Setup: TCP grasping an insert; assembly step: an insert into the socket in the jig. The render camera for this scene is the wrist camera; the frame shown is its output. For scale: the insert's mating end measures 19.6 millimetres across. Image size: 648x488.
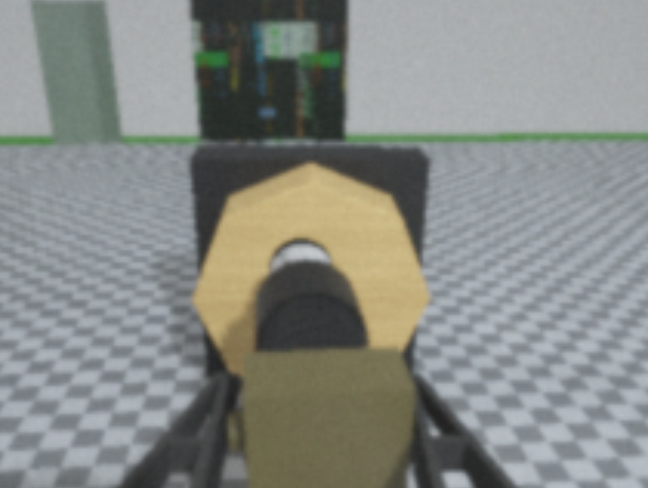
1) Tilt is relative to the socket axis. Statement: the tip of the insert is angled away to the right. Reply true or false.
false
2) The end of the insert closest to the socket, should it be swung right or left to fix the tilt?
It should be swung right.
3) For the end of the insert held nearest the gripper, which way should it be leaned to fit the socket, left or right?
left
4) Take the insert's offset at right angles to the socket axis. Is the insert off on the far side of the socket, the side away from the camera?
No
